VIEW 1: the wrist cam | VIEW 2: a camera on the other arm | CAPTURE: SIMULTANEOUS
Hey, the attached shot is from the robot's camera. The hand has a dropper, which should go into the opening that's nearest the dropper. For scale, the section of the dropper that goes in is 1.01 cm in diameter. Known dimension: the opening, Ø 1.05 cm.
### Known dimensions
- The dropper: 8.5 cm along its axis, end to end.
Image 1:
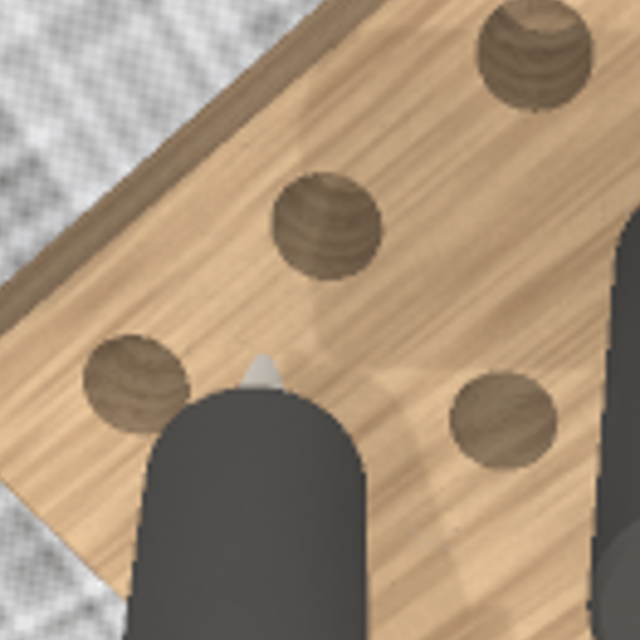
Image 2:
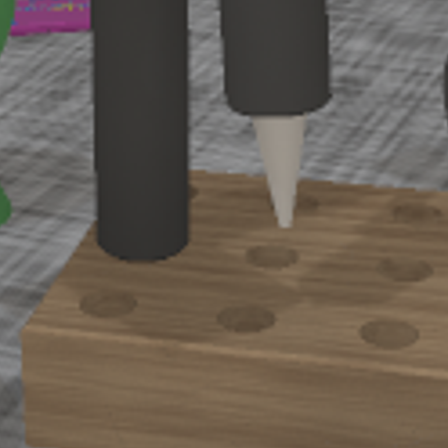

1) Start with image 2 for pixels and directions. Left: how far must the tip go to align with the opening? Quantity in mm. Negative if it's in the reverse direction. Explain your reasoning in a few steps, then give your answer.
Tip at [285, 225], opening at [246, 318]
Gap along the axis ≈ 17.8 mm
Pushed straight in, it lands at [283, 317]
Its miss has a component of 37.1 px right
Scale that way ≈ 5.68 px/mm
Offset = 37.1 / 5.68 = 6.5 mm
So: 6.5

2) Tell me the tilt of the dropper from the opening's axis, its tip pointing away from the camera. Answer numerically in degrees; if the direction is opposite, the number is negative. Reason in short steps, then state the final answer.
Tip at [285, 225]
30 mm back along its center line: [276, 57]
If it were straight, that would be at [288, 61]
The difference has a component of 5.4 px away from the camera
At about 1.98 px/mm, that's 5.4 / 1.98 = 2.7 mm
Its tail end leans asin(2.7 / 30) = 5° that way, so its tip points towards the camera
So: -5
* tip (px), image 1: [263, 365]
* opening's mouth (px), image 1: [326, 227]
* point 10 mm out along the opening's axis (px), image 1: [312, 271]
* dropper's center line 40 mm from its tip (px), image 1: [249, 597]
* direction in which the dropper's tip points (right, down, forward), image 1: [-0.03, -0.58, 0.81]
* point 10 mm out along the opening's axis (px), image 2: [246, 267]
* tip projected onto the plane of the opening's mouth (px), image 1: [290, 282]
